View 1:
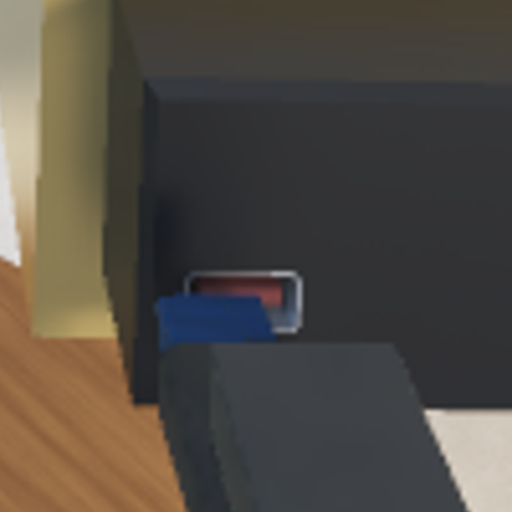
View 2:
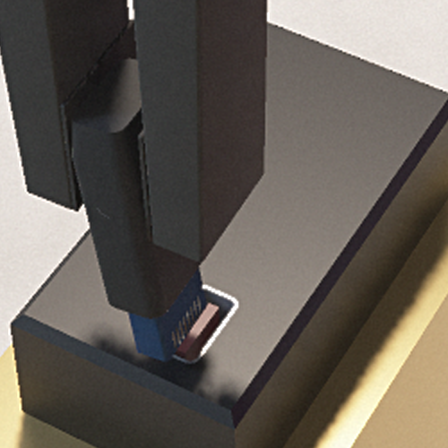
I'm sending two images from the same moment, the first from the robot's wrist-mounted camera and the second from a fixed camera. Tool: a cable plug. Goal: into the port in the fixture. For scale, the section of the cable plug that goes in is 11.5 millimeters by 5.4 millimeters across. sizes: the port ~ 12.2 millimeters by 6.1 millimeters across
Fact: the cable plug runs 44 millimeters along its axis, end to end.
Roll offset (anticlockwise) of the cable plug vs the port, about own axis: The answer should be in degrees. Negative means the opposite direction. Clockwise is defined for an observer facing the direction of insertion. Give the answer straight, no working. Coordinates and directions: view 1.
2

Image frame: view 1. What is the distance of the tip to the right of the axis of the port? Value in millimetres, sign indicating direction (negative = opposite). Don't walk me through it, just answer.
-4.3

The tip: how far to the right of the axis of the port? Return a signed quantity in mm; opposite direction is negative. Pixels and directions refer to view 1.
-4.3

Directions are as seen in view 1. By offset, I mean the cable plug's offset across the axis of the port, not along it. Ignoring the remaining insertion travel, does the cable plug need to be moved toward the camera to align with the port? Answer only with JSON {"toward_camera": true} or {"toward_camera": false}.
{"toward_camera": false}

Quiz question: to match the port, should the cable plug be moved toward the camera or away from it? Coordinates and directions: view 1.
Away from it

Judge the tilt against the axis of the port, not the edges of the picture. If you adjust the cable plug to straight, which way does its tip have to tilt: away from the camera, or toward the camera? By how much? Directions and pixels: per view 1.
Toward the camera, 7 degrees

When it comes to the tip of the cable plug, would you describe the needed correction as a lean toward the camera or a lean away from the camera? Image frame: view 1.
Toward
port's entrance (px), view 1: (243, 301)
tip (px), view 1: (209, 320)
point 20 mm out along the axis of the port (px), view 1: (295, 455)
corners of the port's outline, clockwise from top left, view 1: (190, 273), (298, 275), (296, 329), (188, 328)
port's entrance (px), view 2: (197, 324)
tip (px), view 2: (172, 328)
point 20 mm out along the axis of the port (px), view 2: (192, 232)
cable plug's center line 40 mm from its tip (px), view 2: (125, 119)
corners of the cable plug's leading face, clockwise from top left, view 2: (176, 294), (209, 304), (168, 363), (135, 352)
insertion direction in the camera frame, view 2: [-0.03, 0.76, 0.65]
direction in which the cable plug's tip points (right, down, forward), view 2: [0.09, 0.80, 0.60]
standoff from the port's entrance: 4.0 mm
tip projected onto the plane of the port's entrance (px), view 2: (173, 346)
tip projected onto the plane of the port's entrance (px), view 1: (200, 292)
